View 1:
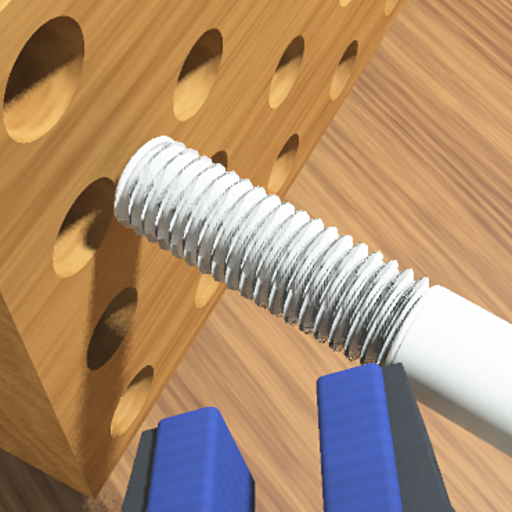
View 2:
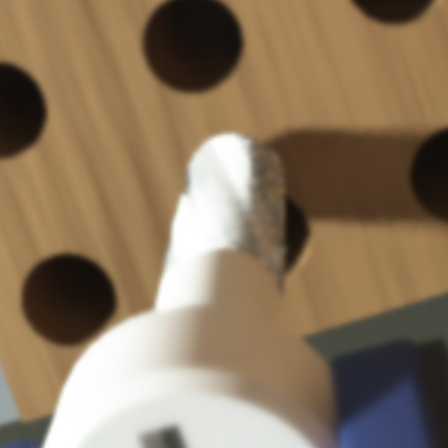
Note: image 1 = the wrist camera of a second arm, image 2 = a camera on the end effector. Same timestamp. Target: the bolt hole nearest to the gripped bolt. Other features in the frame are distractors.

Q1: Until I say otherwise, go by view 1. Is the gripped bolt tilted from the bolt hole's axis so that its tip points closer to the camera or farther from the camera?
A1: Farther
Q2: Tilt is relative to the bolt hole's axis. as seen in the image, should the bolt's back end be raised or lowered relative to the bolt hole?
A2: it should be raised.
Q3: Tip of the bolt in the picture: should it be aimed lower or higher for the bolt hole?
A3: lower
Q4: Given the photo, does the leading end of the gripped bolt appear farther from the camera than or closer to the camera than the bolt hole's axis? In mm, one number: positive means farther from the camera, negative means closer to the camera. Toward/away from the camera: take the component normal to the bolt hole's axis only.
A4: 4.9
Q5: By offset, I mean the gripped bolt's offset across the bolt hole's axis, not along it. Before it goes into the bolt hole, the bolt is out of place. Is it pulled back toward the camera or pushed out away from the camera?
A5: Pushed out
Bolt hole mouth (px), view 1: [85, 227]
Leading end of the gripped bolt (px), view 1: [143, 179]
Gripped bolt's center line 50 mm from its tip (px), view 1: [422, 339]
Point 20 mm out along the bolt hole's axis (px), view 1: [199, 282]
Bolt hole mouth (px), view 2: [261, 238]
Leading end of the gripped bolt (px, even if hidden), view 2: [236, 178]
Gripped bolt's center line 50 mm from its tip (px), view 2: [220, 308]
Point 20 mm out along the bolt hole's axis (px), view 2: [259, 271]
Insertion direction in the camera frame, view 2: [0.08, -0.18, 0.98]
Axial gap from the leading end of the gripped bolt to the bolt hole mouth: 3.2 mm
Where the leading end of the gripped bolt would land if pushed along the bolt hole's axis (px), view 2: [236, 174]
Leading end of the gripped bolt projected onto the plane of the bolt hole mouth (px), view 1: [126, 171]
